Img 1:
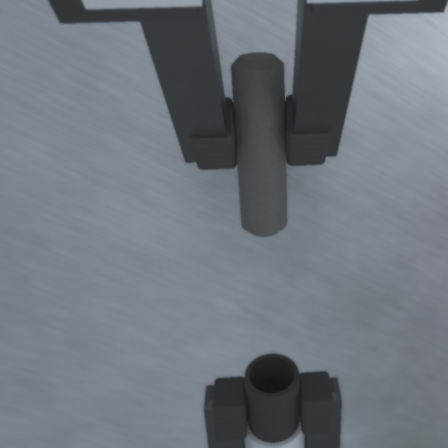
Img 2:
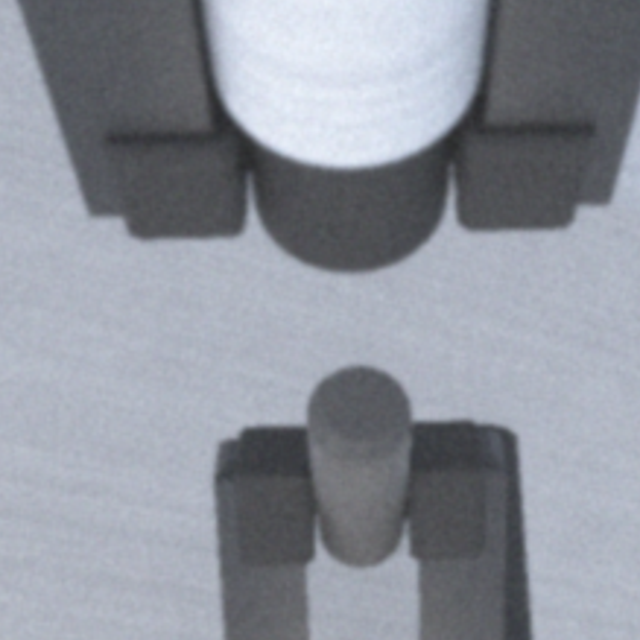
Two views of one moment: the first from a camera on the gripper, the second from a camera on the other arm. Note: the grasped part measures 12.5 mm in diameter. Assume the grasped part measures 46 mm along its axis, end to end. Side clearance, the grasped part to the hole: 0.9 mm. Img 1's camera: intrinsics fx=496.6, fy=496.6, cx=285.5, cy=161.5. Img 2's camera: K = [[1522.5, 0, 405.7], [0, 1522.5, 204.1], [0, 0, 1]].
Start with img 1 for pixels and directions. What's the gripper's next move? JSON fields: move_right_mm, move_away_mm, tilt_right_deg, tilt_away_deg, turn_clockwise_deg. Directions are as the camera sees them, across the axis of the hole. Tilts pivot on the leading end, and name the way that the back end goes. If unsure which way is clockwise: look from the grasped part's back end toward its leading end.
{"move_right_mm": 0.3, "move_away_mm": -0.5, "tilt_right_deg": 0, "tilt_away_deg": 0, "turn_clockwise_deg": 0}
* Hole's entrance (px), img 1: [271, 374]
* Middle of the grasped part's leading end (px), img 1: [264, 228]
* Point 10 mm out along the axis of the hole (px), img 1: [270, 349]
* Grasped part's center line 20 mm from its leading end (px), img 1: [261, 160]
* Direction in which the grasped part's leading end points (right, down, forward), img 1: [0.02, 0.91, 0.41]
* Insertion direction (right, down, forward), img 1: [0.02, 0.91, 0.41]
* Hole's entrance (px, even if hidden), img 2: [350, 185]
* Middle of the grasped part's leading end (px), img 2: [359, 407]
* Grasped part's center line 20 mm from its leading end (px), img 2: [360, 466]
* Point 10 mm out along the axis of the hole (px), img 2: [352, 240]
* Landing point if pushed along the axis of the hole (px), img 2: [354, 181]
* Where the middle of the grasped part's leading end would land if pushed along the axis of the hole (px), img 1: [270, 373]
